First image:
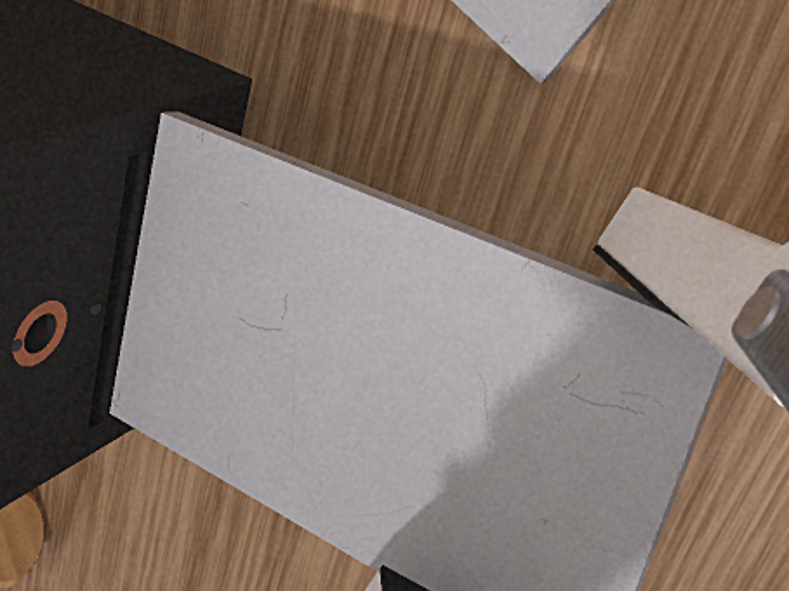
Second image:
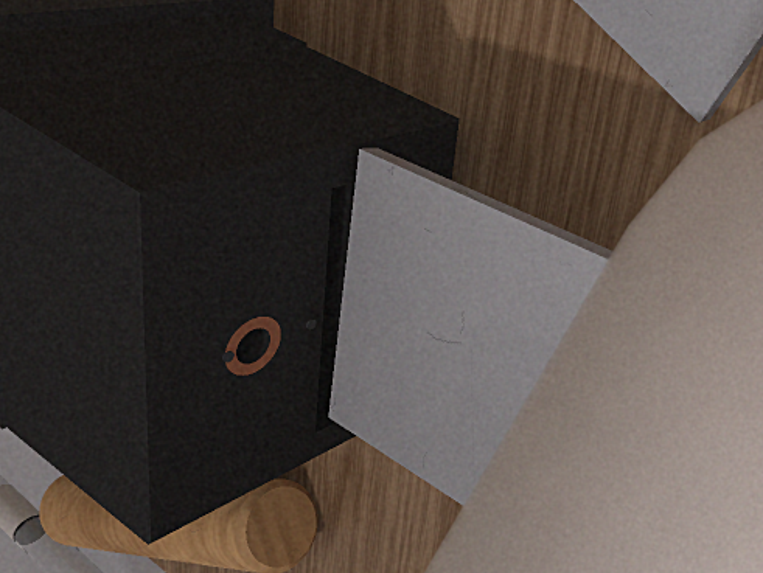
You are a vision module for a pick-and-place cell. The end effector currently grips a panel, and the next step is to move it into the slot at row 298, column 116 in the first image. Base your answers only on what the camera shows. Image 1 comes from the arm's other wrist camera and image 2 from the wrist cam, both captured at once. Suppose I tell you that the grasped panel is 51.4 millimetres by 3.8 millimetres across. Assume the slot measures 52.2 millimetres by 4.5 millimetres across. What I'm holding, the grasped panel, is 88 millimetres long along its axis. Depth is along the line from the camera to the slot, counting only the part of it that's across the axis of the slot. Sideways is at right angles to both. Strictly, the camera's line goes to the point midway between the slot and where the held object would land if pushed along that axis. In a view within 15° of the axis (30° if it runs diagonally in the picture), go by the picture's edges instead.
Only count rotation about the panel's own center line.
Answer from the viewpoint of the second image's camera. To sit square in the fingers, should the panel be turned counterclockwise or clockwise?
Clockwise
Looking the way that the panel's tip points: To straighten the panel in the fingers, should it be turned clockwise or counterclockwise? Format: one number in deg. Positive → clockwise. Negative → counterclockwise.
15
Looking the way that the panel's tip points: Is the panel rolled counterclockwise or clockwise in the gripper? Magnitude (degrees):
Counterclockwise, 15 deg
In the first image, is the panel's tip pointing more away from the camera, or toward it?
Away
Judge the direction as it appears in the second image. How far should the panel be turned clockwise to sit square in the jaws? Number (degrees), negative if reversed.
15
